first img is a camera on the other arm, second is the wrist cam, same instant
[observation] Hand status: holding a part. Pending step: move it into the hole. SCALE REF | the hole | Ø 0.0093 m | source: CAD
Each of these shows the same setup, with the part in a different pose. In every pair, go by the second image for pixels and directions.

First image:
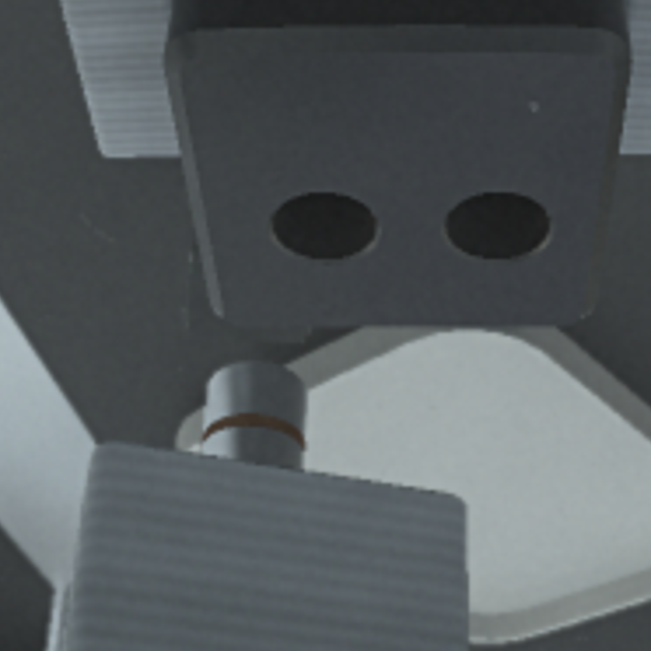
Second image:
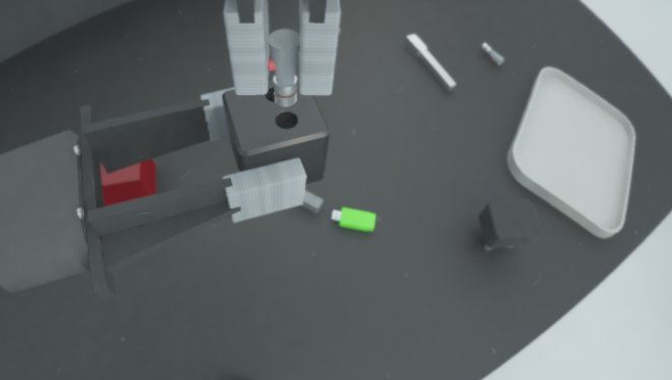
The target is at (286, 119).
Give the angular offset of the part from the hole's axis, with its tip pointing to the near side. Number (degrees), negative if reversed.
-0.3

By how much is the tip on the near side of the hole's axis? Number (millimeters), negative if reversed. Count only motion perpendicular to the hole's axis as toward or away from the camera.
+4.8

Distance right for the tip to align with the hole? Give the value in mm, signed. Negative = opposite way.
+0.3

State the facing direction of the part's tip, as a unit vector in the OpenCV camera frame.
[0.01, 0.40, 0.92]

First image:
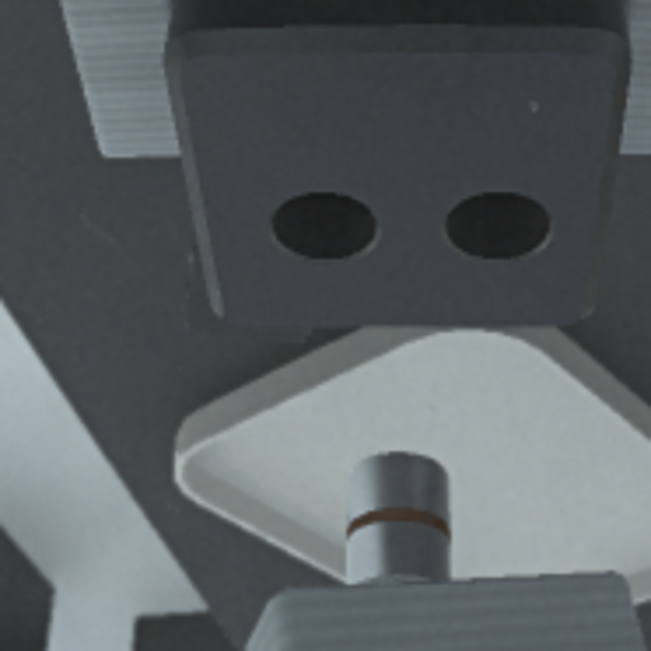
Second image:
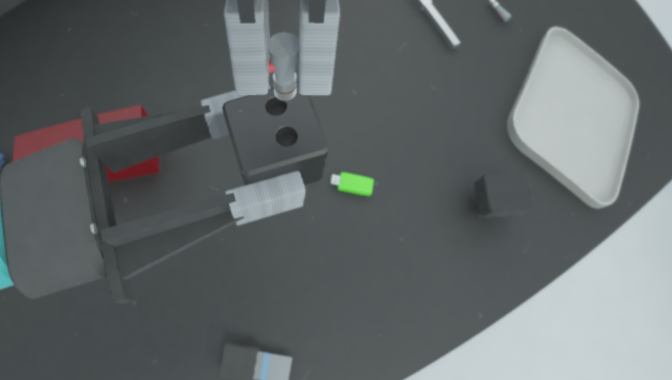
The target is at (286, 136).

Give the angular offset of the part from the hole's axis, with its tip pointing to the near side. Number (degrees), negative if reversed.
0.0

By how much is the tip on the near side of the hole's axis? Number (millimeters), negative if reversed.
-7.1

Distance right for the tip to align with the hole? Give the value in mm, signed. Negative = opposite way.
+0.2

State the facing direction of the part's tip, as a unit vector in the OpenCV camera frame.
[0.01, 0.21, 0.98]
